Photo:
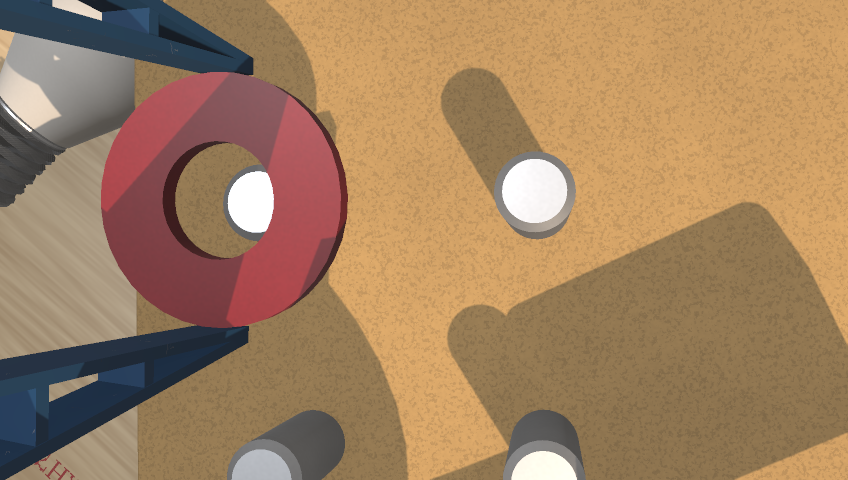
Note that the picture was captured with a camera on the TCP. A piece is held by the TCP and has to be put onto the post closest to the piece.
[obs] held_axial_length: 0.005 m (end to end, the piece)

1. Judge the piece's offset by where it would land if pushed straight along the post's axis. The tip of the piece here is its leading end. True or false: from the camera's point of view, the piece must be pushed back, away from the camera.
False
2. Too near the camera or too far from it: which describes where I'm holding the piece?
Too far from it.
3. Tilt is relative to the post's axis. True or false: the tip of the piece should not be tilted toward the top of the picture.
True
